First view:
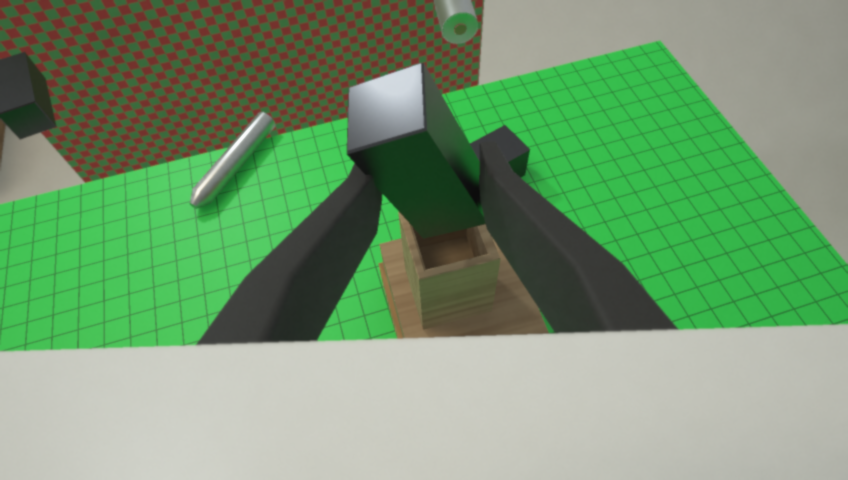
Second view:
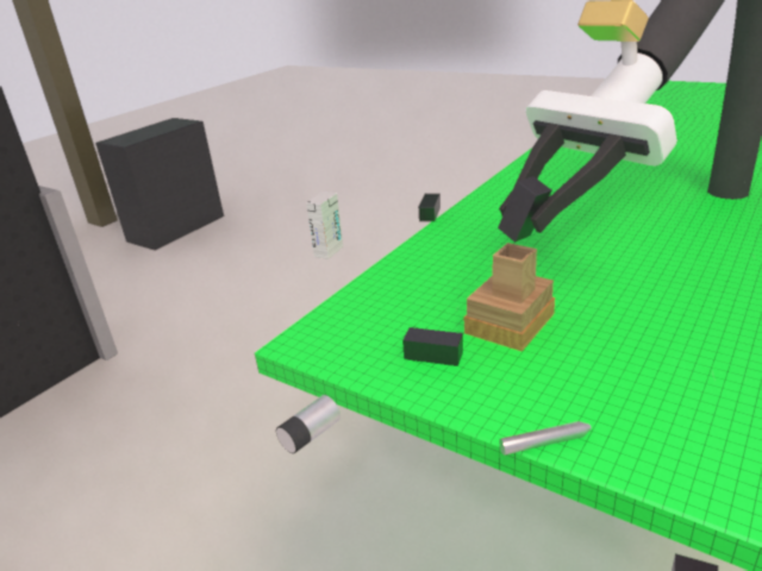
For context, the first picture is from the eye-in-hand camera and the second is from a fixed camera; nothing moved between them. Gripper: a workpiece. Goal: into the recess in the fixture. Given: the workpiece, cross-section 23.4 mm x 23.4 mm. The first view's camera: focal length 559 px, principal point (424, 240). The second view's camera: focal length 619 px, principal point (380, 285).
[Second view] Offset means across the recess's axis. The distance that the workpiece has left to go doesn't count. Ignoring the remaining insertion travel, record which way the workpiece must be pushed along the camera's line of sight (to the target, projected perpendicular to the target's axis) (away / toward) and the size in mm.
Toward, 1 mm
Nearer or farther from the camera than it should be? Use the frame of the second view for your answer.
farther
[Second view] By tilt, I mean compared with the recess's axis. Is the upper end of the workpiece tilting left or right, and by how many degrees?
Right, 19 degrees
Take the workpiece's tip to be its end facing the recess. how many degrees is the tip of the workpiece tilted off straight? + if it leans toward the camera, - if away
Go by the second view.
-10°
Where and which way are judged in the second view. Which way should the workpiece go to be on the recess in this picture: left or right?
right
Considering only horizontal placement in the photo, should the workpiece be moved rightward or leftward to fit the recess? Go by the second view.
It should be moved rightward.
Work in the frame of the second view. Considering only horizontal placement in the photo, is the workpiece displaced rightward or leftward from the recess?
It's displaced leftward.
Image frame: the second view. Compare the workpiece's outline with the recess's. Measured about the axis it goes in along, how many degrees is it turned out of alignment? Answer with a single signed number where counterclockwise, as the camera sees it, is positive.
-14 degrees
